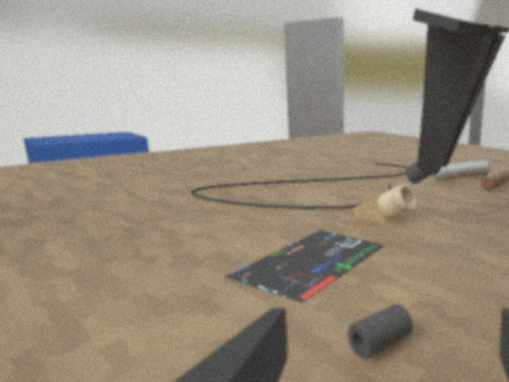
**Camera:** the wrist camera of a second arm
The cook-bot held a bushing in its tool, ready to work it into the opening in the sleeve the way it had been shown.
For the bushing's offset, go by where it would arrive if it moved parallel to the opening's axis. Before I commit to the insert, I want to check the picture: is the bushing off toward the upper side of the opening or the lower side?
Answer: It's off toward the upper side in the picture.
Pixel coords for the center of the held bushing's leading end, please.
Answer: (411, 175)
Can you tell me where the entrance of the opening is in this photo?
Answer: (408, 196)
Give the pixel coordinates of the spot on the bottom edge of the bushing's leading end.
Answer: (416, 184)
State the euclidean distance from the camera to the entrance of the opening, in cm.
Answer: 31.9 cm
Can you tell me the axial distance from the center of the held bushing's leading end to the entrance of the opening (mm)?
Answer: 12
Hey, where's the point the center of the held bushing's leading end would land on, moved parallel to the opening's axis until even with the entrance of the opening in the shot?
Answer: (399, 181)
